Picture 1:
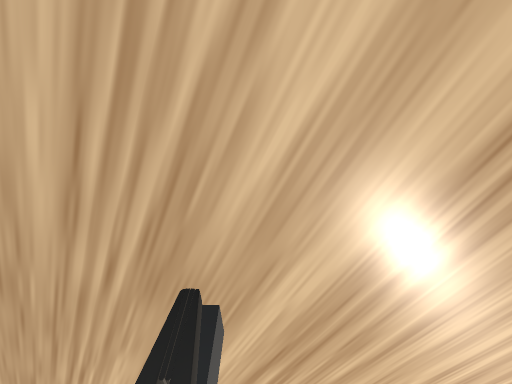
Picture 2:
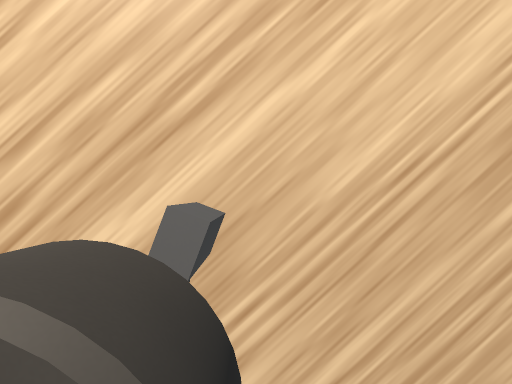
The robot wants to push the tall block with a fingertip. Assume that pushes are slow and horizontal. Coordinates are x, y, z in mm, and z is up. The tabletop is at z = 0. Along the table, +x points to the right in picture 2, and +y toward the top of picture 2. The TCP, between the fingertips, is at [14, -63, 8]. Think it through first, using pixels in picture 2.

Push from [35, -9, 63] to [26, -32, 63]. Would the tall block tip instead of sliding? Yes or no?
Center of mass: [192, 234]
Path: [209, 172] to [185, 234]
The push is 63 mm up, and the edge of the base is 11 mm past the center of mass.
Tipping takes table friction over about 0.2, and most tables have more.
Answer: Yes
